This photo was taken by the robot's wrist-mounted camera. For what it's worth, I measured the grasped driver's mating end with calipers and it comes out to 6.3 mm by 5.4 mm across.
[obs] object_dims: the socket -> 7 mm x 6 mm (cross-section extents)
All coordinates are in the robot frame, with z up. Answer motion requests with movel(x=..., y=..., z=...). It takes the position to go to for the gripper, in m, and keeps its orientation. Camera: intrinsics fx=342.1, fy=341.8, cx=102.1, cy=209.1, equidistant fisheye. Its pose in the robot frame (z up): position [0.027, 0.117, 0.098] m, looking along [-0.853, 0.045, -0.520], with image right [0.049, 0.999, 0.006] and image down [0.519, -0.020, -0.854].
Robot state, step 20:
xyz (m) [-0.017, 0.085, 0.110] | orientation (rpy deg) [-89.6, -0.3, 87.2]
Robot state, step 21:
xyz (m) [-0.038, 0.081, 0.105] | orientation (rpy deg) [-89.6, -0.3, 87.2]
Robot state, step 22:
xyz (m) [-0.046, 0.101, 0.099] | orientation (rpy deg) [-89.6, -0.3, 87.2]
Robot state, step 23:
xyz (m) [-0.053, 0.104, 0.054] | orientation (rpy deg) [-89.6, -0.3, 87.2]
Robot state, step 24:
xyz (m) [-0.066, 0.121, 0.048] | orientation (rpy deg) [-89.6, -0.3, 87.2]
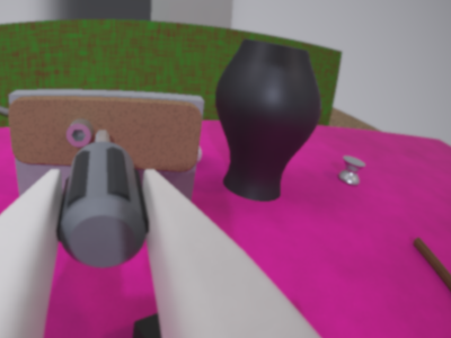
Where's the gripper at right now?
[-0.066, 0.121, 0.048]
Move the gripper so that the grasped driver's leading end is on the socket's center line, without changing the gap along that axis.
movel(x=-0.068, y=0.109, z=0.046)
